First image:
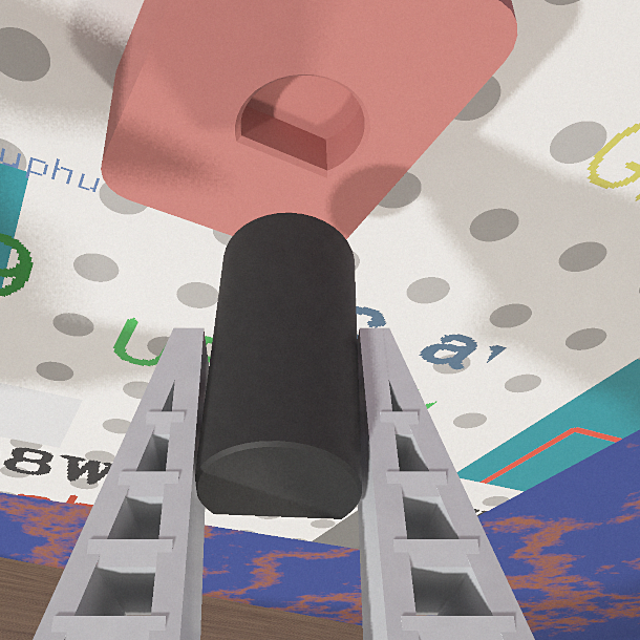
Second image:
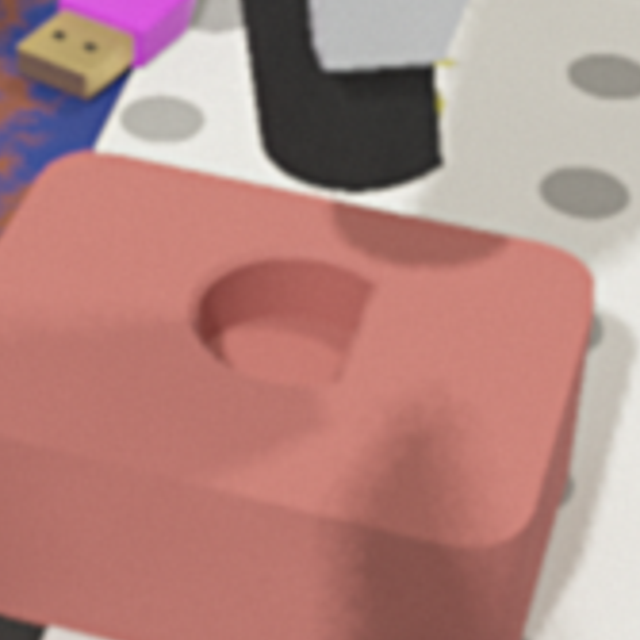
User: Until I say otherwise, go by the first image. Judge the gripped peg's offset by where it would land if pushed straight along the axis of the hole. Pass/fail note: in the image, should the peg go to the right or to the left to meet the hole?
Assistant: To the right

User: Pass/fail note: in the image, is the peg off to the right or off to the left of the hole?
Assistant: Off to the left

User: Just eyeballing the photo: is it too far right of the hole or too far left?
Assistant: It's too far left.

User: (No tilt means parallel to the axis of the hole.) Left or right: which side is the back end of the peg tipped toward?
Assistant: Left

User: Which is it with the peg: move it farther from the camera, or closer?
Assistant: Move it closer to the camera, 4.8 mm.

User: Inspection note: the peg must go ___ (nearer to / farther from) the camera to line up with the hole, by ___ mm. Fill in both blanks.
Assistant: Nearer to, 4.8 mm

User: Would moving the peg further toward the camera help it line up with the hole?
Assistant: Yes

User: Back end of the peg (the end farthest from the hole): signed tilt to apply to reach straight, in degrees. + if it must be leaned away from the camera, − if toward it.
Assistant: 10°

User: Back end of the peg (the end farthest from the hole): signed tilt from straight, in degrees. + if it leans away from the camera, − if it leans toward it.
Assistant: -10°

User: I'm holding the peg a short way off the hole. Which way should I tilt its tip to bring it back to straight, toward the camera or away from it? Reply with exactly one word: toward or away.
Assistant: toward

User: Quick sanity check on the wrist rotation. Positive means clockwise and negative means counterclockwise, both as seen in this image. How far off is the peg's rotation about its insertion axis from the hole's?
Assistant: -28°
